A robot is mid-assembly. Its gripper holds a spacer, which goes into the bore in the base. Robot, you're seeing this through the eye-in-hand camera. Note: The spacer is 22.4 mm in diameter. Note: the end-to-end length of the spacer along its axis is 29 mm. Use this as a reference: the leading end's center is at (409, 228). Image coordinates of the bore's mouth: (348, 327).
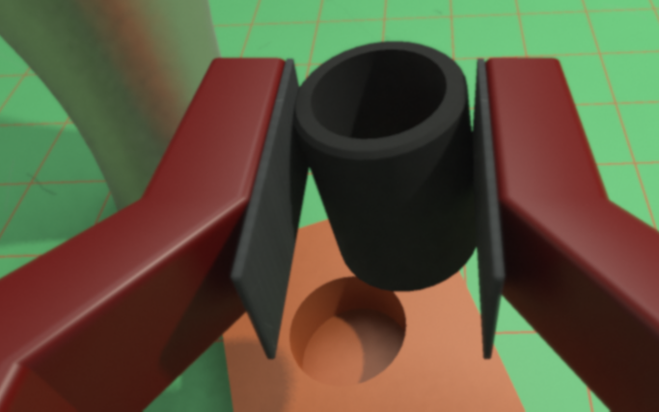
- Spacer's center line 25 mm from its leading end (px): (383, 111)
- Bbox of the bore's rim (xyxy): [289, 276, 406, 386]
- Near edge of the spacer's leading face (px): (425, 288)
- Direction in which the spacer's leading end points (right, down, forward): [0.11, 0.73, 0.68]
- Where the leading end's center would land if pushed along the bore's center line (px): (424, 364)
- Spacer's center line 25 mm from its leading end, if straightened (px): (396, 114)
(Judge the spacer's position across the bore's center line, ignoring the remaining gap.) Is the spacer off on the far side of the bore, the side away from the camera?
No
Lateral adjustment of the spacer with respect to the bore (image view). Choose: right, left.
Left
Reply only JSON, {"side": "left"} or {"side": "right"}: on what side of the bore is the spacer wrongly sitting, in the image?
{"side": "right"}
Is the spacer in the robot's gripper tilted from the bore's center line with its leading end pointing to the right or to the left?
Right
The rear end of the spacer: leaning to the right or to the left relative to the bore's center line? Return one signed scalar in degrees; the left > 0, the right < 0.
+3
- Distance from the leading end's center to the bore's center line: 19.2 mm
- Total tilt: 4°
